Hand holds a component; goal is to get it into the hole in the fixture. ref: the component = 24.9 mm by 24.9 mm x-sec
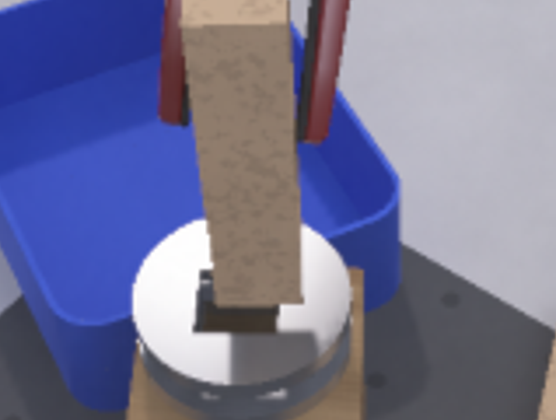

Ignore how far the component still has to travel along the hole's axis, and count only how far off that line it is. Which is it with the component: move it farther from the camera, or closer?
Move it farther from the camera, 4.8 mm.
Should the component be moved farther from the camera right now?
Yes
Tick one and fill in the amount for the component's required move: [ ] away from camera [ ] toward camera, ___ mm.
Away from camera, 4.8 mm
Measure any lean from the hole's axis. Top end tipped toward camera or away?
toward
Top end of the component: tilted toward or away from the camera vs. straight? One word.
toward
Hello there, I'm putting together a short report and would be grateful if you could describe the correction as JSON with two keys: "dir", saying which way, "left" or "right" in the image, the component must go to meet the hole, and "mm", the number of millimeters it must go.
{"dir": "left", "mm": 7.4}
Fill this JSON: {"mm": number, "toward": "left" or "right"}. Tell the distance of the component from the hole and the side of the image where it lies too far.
{"mm": 7.4, "toward": "right"}
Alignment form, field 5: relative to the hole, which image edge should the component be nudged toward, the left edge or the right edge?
Left edge
